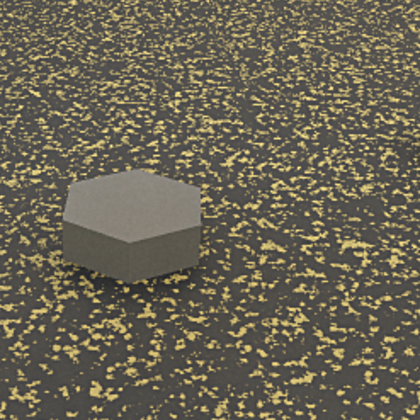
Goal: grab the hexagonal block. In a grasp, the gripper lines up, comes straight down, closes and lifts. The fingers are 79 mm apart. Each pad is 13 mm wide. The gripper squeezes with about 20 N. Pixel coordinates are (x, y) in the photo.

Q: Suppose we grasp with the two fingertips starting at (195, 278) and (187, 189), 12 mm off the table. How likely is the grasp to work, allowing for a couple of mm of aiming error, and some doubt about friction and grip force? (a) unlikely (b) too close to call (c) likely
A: b
